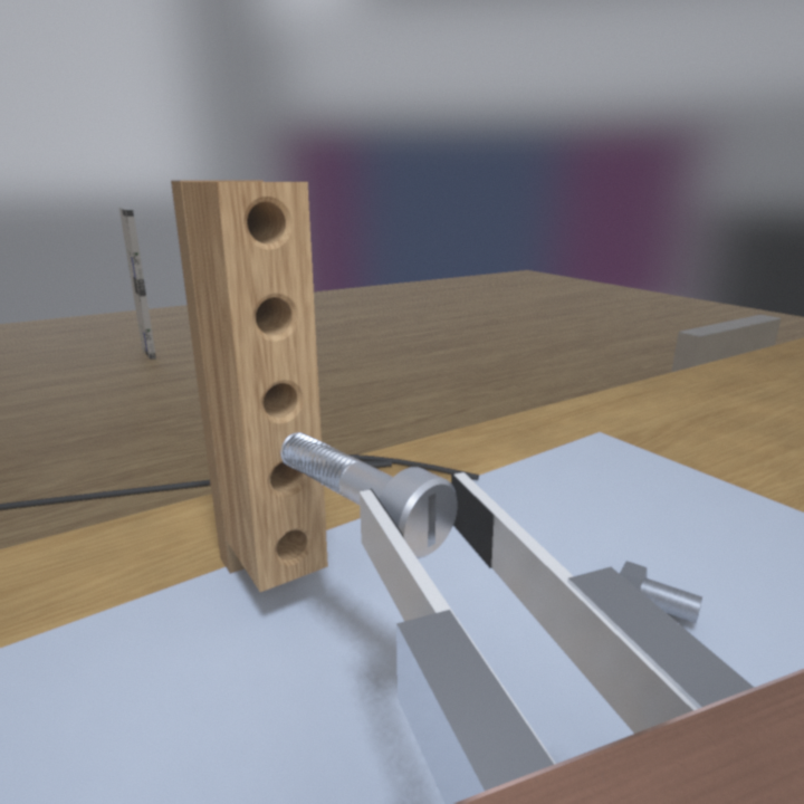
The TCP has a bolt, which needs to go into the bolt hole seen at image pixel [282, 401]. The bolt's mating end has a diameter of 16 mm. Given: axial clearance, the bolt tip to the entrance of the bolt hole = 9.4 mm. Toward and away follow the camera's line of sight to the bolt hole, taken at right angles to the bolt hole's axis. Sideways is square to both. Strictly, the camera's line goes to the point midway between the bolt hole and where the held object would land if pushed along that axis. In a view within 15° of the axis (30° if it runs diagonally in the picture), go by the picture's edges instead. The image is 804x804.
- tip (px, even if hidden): (294, 448)
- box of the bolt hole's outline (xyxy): [264, 384, 299, 419]
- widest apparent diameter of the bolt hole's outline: 37 px
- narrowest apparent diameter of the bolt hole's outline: 33 px
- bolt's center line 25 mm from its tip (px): (328, 466)
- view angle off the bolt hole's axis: 29°
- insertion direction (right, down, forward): [-0.55, -0.30, 0.78]
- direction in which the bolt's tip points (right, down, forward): [-0.70, -0.25, 0.68]
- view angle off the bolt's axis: 40°
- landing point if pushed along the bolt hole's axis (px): (286, 441)
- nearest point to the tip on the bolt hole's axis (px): (290, 408)

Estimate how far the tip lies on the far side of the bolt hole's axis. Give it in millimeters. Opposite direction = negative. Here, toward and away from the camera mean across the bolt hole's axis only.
15

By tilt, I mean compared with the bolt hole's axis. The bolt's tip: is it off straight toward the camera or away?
Toward, by 7°.

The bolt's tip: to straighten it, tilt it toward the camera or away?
Away, by 7°.

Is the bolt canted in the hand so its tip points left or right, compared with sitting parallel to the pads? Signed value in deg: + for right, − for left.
-24
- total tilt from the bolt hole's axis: 11°
